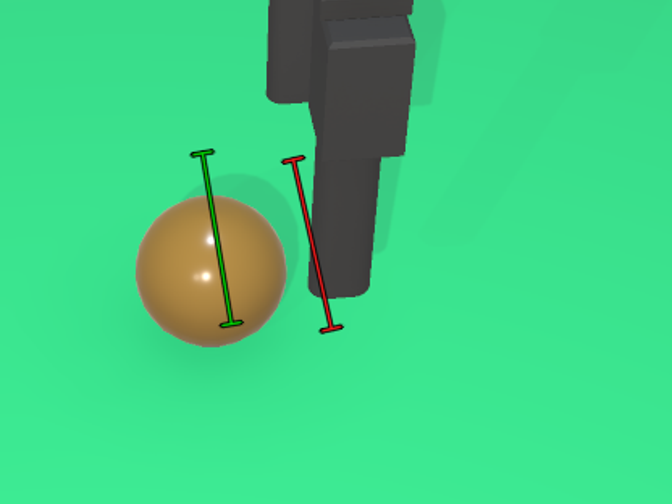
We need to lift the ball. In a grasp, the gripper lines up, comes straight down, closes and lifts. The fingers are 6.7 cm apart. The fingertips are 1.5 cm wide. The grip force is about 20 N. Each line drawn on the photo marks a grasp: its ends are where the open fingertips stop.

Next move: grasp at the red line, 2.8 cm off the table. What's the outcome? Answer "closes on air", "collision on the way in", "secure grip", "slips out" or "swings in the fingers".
closes on air
